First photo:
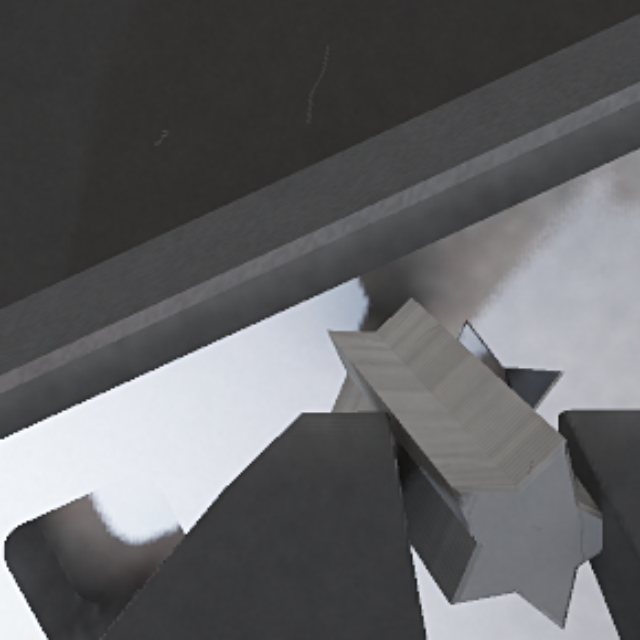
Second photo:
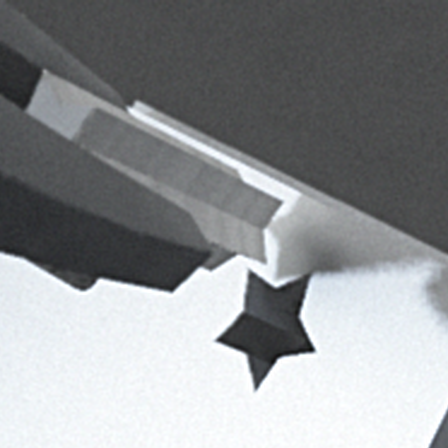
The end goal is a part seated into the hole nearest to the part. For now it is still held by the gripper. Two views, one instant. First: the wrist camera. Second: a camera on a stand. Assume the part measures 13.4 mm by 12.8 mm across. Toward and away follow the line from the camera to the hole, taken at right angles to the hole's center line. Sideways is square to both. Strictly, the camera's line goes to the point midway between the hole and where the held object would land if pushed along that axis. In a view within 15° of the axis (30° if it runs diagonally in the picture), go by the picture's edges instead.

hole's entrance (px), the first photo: [476, 411]
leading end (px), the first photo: [388, 369]
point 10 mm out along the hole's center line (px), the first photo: [489, 450]
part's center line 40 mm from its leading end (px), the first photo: [521, 524]
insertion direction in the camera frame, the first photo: [-0.03, -0.23, 0.97]
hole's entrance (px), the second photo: [268, 325]
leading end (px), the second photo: [239, 225]
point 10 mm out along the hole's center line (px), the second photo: [220, 304]
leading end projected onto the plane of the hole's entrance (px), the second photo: [272, 241]
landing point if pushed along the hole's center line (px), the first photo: [382, 345]
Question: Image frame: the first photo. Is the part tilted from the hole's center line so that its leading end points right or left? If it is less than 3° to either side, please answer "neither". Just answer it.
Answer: left
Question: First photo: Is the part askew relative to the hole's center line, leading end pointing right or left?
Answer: left
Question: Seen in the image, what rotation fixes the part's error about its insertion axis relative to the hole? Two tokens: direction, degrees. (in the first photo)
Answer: anticlockwise 25
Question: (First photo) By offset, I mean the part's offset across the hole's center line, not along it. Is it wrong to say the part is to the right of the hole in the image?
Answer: Yes
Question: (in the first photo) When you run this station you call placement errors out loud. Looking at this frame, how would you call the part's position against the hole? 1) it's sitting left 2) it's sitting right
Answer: 1
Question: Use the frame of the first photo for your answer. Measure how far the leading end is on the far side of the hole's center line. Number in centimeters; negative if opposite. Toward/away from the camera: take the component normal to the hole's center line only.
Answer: -0.9
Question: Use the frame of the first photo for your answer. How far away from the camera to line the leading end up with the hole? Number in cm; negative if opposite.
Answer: 0.9
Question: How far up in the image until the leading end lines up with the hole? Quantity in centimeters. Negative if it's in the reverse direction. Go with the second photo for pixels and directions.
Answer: -1.0
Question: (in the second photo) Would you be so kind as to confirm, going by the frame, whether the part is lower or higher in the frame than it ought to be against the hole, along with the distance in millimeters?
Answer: Higher, 10 mm
